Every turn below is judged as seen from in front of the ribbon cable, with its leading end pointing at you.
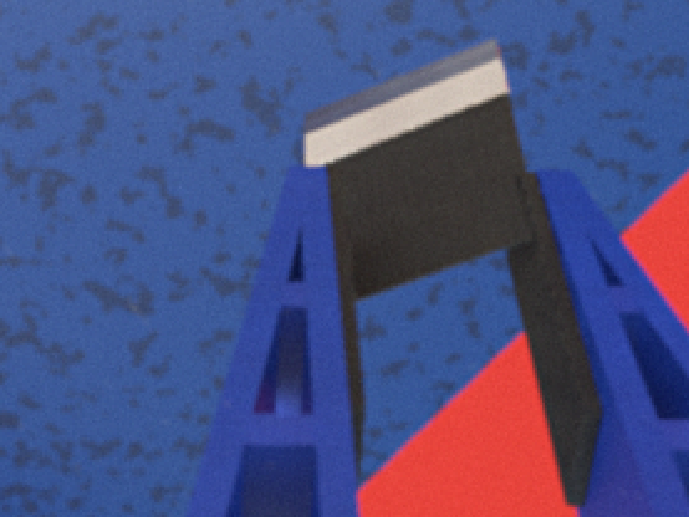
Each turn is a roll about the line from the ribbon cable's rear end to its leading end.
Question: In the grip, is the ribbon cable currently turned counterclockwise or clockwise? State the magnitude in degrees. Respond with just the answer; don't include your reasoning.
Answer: clockwise, 29°
